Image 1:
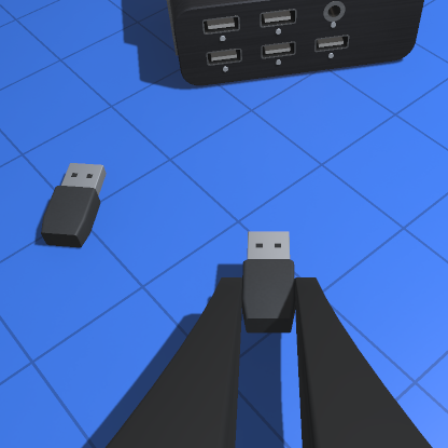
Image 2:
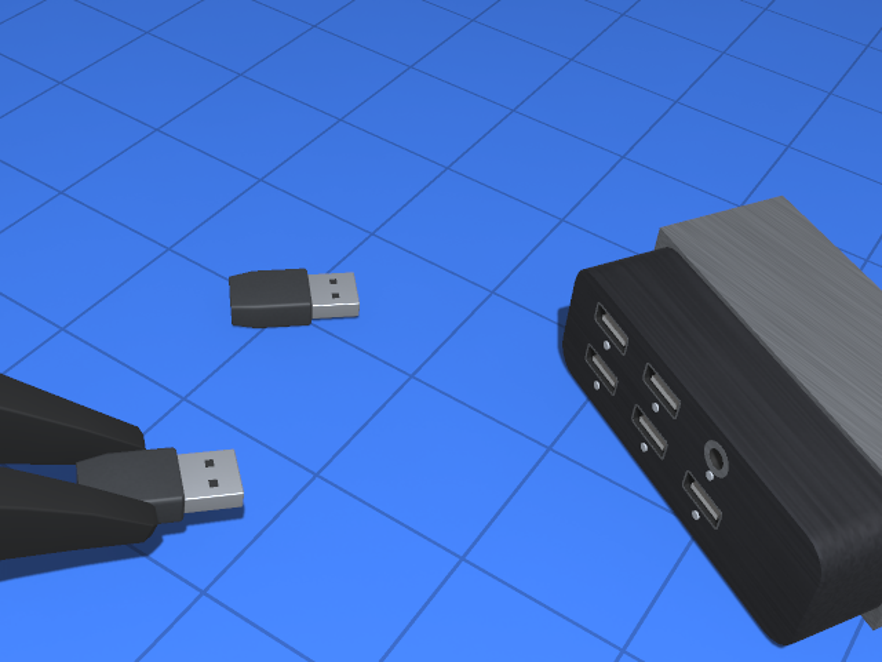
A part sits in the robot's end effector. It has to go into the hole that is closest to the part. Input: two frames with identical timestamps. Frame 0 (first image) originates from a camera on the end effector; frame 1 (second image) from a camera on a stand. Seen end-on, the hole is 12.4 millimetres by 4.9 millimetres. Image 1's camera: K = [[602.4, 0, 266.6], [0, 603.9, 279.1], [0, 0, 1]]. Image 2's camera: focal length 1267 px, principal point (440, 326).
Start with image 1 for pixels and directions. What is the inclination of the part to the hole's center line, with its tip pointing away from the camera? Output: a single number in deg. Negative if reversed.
6
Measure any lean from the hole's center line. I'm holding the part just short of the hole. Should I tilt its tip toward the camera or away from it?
Toward the camera.
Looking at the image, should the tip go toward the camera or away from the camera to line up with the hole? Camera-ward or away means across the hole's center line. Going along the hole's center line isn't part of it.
Away
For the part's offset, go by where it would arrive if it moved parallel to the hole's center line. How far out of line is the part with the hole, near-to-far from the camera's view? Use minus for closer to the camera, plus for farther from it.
-3 mm
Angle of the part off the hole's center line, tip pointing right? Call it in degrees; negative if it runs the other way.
9
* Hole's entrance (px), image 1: (224, 57)
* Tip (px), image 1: (268, 236)
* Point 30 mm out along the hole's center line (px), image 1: (235, 109)
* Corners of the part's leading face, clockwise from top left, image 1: (247, 231), (289, 230), (288, 241), (248, 241)
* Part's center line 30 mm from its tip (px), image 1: (268, 320)
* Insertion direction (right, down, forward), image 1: [-0.17, -0.82, 0.55]
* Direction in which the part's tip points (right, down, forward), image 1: [0.00, -0.78, 0.63]
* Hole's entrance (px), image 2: (601, 369)
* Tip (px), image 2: (238, 477)
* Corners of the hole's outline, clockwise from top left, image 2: (589, 344), (617, 380), (613, 394), (586, 359)
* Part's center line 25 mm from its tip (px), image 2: (113, 490)
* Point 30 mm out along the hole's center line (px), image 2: (487, 404)
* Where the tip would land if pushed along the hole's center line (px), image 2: (606, 365)
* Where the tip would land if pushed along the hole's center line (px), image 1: (227, 49)
